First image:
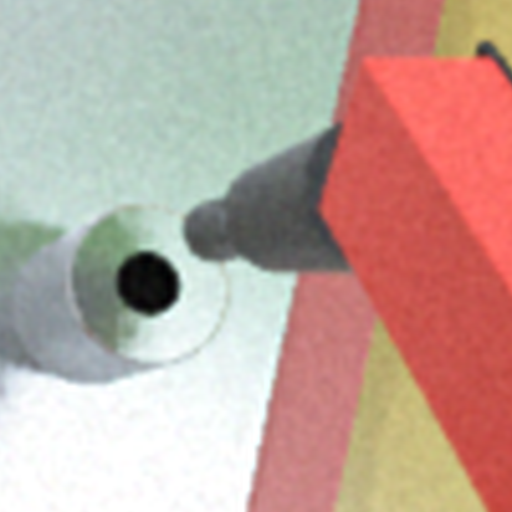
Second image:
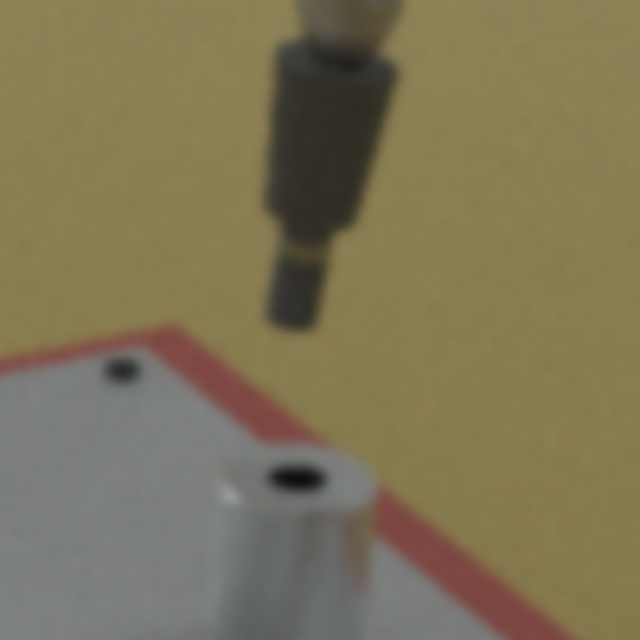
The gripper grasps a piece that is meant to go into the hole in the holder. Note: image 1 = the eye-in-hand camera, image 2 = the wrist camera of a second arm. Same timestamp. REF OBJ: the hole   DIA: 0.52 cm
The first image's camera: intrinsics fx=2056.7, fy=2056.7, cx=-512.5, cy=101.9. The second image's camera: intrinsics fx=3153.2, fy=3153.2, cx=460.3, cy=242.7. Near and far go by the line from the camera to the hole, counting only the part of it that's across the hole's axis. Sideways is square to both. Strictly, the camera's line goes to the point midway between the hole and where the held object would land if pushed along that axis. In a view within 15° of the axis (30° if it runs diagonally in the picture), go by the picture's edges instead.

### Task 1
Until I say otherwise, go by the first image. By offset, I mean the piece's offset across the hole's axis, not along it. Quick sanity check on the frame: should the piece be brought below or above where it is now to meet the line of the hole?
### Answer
Below
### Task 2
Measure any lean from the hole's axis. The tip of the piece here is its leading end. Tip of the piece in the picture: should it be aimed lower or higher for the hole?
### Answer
lower
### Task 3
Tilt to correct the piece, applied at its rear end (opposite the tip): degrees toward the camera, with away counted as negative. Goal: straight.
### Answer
4°
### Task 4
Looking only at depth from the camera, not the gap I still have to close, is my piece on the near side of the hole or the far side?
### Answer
It's on the far side.
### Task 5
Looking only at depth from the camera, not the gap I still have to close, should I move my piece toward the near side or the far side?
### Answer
Toward the near side.
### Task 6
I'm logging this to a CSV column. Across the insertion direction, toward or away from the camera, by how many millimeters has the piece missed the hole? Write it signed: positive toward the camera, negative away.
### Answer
-0.8
